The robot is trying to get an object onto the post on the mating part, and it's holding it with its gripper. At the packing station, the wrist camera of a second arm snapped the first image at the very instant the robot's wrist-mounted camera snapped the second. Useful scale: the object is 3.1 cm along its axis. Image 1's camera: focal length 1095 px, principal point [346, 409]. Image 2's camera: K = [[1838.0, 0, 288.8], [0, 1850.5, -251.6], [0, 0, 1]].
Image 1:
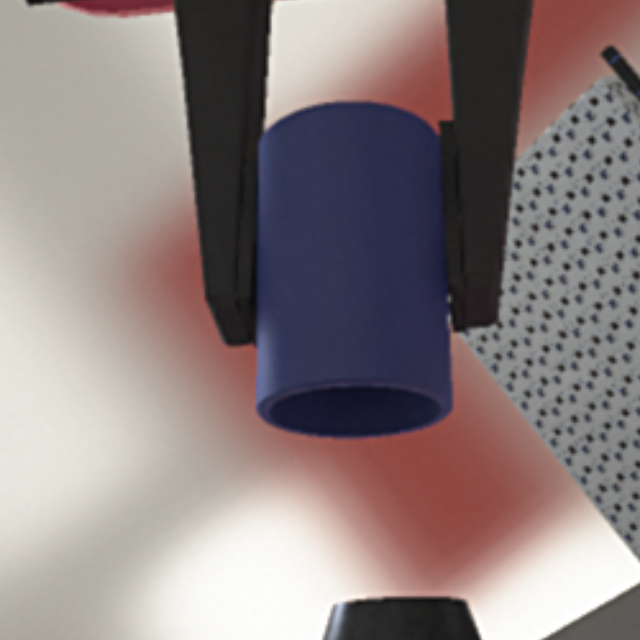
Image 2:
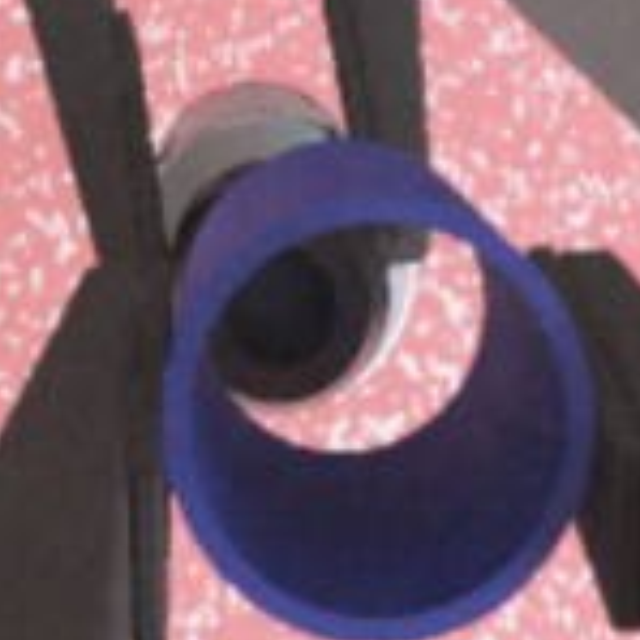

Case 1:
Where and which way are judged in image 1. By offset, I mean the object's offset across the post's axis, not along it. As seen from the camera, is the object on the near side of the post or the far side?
near

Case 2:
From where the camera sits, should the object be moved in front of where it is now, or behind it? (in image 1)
behind

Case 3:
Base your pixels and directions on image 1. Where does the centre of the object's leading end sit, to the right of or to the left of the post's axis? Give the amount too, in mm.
3.9 mm left

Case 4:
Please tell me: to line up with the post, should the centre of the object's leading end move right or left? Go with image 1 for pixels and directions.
right

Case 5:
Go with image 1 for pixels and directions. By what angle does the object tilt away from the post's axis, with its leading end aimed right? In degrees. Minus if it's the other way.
-1
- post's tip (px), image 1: [399, 604]
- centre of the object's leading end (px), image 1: [355, 412]
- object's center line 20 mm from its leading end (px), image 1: [351, 240]
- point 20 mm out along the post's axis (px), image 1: [391, 417]
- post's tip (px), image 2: [279, 307]
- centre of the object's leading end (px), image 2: [342, 303]
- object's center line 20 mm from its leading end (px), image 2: [363, 369]
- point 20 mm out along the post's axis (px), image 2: [288, 358]
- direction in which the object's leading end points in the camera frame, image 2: [-0.03, 0.12, 0.99]
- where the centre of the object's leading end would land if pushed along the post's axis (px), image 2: [325, 260]
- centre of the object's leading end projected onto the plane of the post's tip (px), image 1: [361, 602]

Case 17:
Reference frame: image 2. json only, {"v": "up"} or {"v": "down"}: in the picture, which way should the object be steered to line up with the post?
{"v": "down"}
